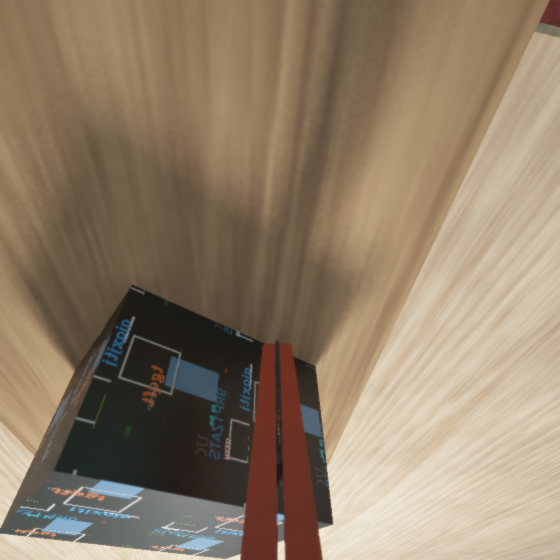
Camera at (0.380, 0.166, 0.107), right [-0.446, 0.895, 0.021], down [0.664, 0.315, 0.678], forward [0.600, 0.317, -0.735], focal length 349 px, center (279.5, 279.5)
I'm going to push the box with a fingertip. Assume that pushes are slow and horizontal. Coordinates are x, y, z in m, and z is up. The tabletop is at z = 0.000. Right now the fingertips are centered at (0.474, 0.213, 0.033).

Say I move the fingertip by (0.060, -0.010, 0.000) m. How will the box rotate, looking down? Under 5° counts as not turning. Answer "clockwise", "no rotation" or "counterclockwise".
no rotation
